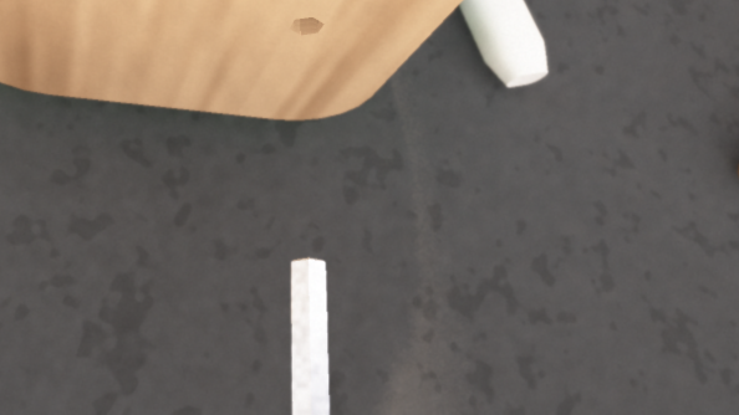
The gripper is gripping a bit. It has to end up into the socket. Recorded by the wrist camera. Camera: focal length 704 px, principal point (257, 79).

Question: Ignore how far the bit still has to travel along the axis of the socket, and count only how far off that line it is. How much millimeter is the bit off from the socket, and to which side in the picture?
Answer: 1 mm to the left

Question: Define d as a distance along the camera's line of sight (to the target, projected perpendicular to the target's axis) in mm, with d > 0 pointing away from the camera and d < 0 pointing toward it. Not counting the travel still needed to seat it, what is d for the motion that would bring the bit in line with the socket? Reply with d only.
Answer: -2

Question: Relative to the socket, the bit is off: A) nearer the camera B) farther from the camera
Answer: B

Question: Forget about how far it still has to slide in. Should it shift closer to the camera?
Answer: Yes
